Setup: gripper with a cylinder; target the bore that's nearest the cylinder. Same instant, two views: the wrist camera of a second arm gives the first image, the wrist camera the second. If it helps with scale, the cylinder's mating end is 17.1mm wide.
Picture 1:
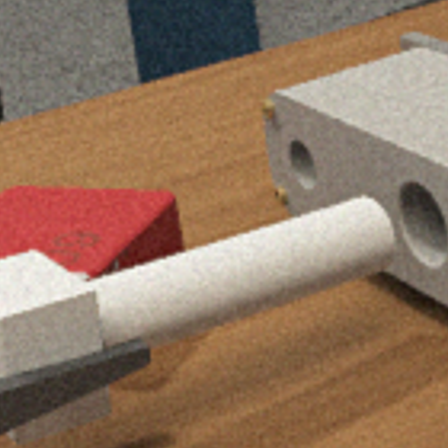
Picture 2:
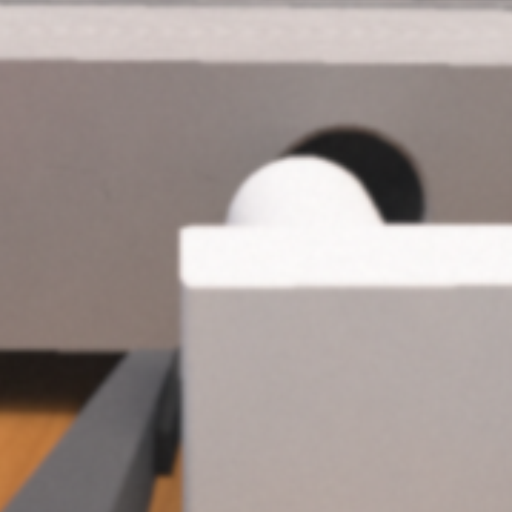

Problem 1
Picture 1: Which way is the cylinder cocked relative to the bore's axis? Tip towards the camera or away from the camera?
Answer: Away
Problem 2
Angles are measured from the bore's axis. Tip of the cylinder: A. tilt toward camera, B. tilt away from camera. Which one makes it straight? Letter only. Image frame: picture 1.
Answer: A
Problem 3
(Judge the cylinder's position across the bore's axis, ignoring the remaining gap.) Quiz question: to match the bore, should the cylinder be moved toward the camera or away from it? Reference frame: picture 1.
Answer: Toward it
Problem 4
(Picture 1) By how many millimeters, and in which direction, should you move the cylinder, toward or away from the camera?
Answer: 5 mm toward the camera
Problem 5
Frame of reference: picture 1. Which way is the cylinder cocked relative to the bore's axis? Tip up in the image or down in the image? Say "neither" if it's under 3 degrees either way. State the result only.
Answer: neither
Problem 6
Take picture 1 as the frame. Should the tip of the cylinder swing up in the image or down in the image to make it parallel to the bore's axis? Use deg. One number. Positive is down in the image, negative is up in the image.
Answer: -1
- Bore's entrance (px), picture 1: [422, 224]
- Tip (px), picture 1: [375, 232]
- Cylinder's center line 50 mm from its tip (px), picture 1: [183, 295]
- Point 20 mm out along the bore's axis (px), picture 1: [346, 252]
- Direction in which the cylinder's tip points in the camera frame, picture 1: [0.84, -0.19, 0.50]
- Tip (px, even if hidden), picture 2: [300, 231]
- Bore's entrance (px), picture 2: [346, 209]
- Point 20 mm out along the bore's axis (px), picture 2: [344, 251]
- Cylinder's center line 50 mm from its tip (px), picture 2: [331, 324]
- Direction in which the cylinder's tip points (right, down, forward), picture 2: [-0.02, -0.17, 0.99]
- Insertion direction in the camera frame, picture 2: [0.07, -0.24, 0.97]
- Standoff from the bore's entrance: 9 mm
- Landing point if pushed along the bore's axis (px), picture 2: [302, 212]
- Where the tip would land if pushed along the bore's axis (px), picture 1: [409, 220]
